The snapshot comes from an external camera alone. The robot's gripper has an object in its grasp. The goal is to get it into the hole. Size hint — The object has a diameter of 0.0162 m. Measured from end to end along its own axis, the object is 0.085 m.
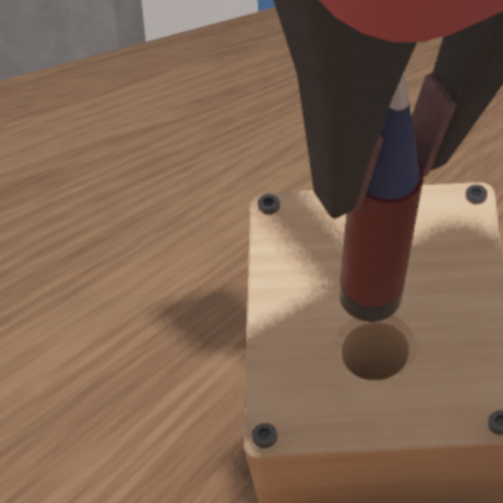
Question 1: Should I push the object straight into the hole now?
No. Tilt the object's back end 6° left and 3° to the far side, pivoting on its leading end. Shift the object 2.3 mm to the near side. Then guide it straight in.
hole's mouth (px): (375, 347)
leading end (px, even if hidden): (370, 296)
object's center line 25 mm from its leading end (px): (377, 242)
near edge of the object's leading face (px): (371, 320)
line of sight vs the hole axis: 31°
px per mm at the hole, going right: 3.7
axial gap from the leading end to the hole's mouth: 21.2 mm
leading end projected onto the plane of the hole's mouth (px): (373, 340)
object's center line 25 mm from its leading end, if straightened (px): (365, 237)
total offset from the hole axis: 2.3 mm
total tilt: 7°
